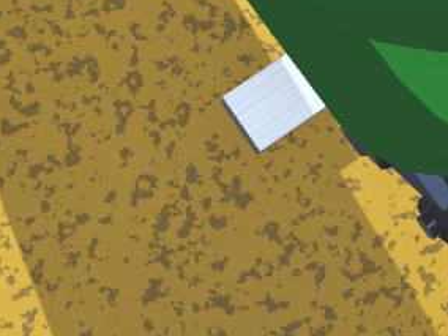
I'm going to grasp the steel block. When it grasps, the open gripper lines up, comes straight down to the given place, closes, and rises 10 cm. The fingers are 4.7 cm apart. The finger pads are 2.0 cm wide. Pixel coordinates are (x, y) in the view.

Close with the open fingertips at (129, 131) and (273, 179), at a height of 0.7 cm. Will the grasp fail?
Yes.
